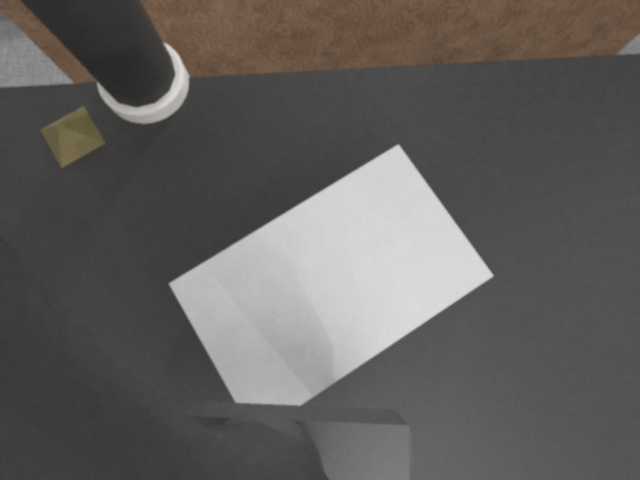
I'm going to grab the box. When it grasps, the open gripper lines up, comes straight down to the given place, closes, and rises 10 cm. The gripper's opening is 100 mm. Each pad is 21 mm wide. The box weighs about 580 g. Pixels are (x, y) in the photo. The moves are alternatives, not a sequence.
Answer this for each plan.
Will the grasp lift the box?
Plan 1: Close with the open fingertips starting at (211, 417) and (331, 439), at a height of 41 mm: No.
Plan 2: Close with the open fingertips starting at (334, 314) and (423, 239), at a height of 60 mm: No.
